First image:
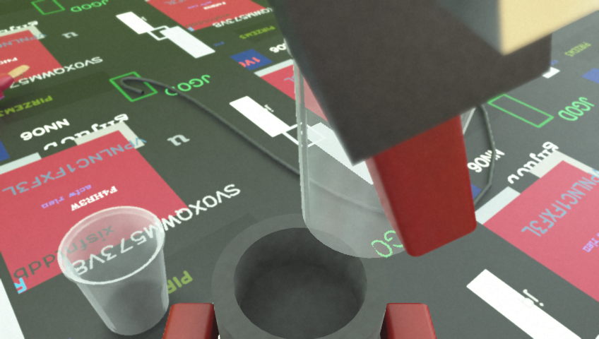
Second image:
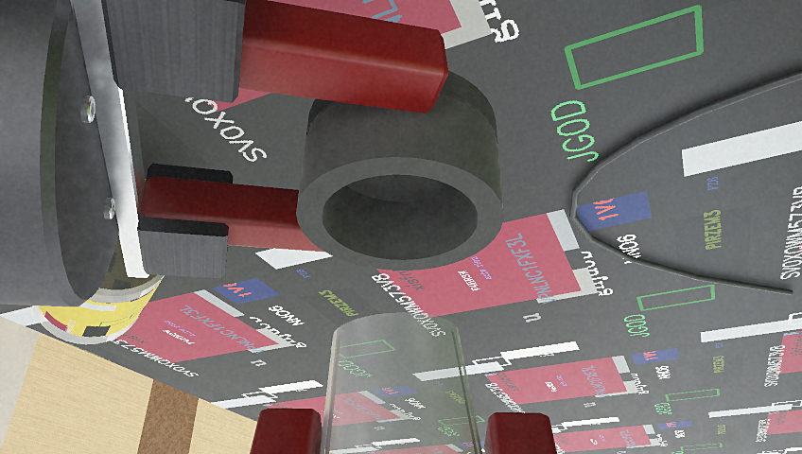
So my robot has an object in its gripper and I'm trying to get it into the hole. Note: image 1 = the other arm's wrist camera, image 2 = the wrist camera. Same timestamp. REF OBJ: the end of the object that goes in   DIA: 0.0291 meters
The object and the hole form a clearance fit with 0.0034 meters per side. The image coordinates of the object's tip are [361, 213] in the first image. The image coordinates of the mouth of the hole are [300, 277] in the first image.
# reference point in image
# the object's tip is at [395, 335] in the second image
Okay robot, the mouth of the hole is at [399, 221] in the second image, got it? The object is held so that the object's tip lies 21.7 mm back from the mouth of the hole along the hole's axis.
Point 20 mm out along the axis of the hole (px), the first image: [301, 228]
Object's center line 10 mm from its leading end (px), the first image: [367, 181]
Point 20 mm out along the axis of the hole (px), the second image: [397, 300]
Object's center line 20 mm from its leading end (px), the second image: [399, 424]
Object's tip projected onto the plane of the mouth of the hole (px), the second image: [397, 254]
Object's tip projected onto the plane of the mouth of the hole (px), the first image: [353, 267]
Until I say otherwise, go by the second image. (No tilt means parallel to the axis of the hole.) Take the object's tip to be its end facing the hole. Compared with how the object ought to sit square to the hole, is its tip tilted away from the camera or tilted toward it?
Toward it
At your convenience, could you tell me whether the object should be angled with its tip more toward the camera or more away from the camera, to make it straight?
Away
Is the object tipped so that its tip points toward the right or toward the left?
Its tip points toward the left.
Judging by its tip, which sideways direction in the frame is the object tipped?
Left
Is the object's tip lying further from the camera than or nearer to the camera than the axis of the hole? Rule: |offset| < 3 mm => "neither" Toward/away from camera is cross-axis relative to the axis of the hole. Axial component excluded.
Further
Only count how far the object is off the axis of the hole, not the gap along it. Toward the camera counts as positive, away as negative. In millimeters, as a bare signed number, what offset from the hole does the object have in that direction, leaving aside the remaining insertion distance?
-15.1
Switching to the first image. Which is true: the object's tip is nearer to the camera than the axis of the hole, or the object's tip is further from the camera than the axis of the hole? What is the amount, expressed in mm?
Further, 5.2 mm
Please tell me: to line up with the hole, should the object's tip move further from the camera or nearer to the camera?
Nearer
